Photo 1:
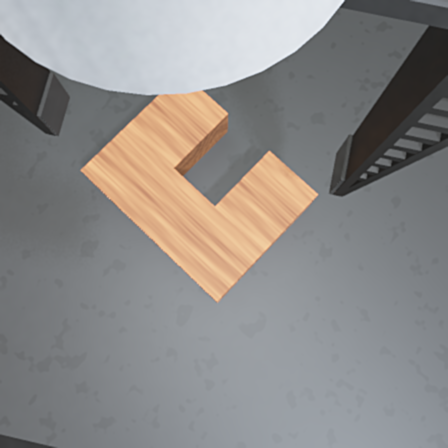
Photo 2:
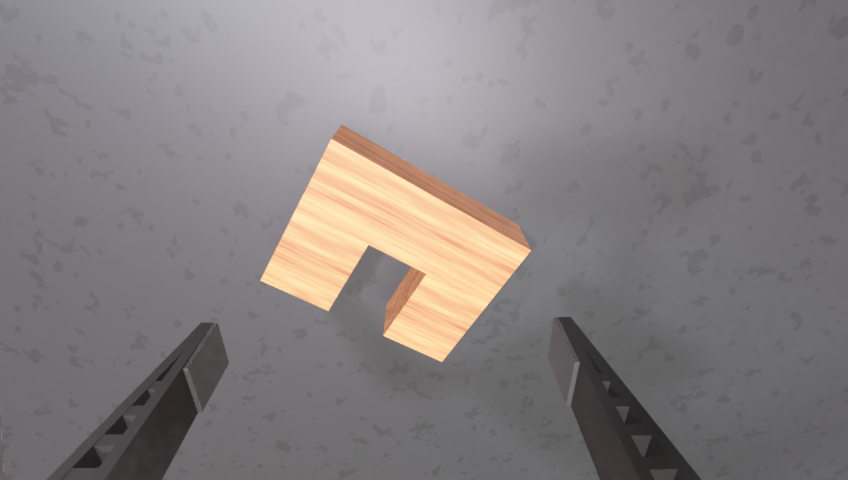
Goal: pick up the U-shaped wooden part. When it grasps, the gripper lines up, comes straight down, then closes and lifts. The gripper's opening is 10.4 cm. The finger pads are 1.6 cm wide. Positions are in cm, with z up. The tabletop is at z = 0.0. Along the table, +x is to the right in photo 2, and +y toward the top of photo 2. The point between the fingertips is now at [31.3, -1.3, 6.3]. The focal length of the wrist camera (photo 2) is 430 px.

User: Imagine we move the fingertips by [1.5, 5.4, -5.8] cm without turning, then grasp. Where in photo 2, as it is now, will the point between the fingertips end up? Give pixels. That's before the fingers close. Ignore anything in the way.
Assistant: [429, 128]

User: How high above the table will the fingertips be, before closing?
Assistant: 0.6 cm

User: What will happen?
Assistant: It slips out as the fingers close.
